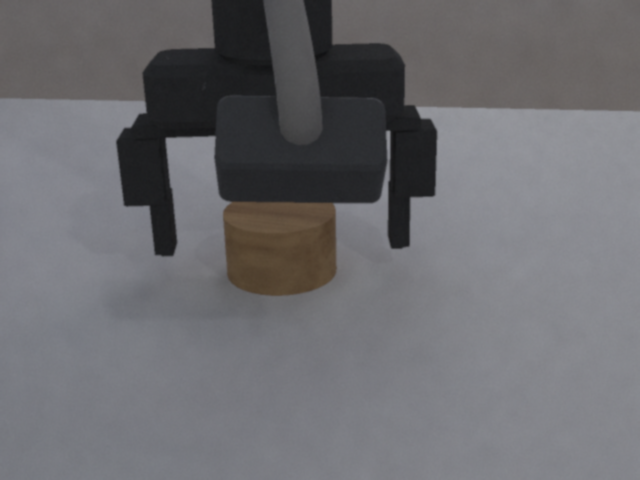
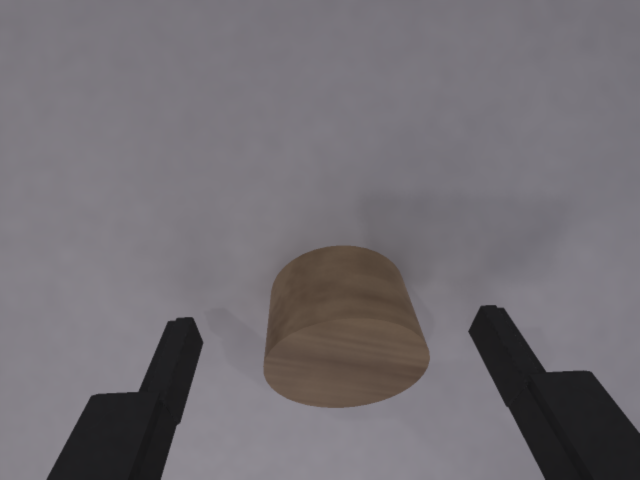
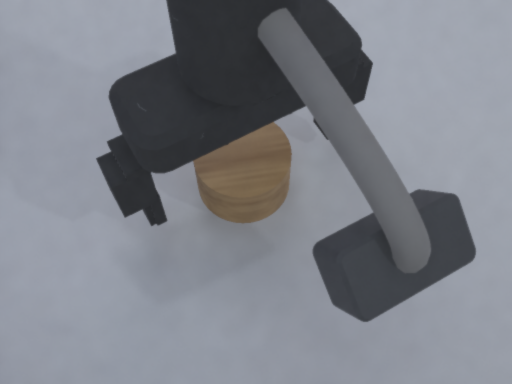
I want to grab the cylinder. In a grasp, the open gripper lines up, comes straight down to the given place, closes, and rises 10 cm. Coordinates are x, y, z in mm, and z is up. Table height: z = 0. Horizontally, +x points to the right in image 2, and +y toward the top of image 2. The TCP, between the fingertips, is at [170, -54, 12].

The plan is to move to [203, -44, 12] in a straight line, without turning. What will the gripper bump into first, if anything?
The cylinder
